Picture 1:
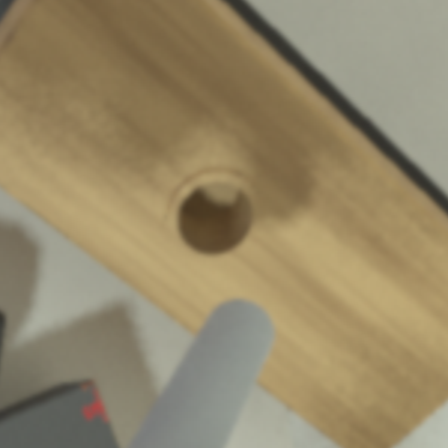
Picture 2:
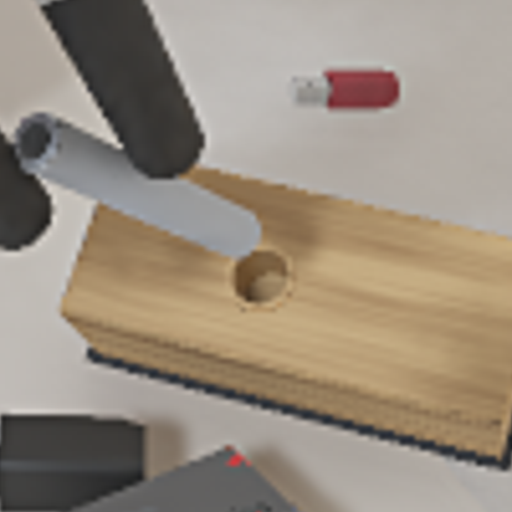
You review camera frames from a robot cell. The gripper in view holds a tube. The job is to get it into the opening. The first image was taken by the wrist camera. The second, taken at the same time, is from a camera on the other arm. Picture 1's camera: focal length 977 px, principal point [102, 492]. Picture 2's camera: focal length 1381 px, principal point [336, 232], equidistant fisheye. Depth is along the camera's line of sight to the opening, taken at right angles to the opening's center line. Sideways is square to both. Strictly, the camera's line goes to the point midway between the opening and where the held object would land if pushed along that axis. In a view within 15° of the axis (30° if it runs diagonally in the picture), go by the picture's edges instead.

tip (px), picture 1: [239, 332]
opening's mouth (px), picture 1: [214, 219]
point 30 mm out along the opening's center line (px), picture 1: [237, 294]
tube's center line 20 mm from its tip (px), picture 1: [205, 397]
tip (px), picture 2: [238, 234]
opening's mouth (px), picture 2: [260, 276]
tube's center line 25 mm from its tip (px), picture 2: [173, 204]
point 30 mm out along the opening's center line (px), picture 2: [237, 229]
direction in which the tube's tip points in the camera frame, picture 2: [0.41, 0.22, 0.89]
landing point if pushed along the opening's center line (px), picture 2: [264, 289]
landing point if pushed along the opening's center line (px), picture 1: [212, 238]
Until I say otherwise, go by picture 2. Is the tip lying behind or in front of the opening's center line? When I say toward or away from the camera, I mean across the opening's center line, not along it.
in front
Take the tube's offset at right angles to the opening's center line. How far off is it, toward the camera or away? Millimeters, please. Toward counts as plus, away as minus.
+3.3 mm
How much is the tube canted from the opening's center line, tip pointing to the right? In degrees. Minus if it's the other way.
20
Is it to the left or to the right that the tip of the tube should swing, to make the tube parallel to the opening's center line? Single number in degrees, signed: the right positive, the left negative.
-20
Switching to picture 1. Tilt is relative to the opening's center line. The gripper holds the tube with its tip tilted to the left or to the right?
The tip is tilted to the right.
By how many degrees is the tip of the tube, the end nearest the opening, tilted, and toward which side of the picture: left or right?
18° to the right
